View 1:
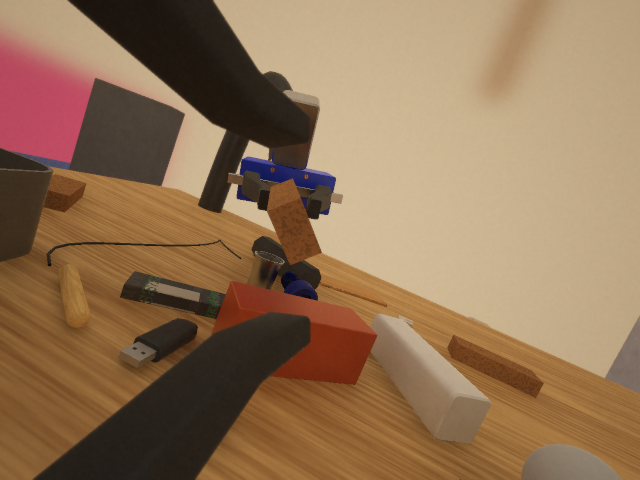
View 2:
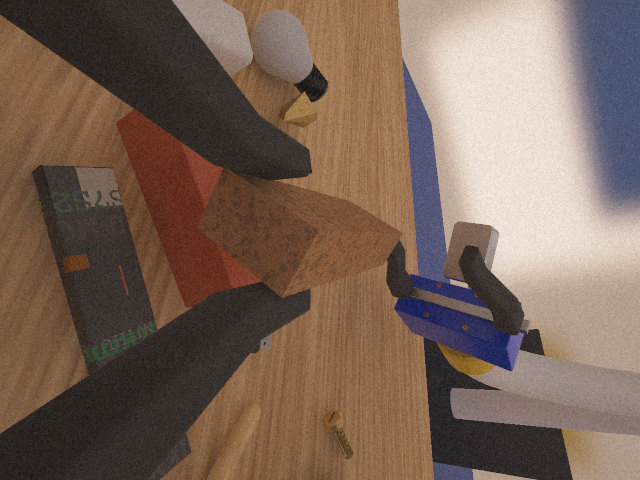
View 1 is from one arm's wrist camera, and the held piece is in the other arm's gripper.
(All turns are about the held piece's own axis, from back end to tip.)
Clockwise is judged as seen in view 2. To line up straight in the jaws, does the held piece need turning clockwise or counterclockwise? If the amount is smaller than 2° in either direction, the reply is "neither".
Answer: Counterclockwise
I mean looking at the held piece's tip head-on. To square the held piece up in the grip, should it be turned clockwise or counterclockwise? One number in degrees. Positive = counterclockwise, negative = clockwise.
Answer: -32
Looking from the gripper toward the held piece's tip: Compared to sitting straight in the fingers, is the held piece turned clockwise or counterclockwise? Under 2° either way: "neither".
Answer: Clockwise
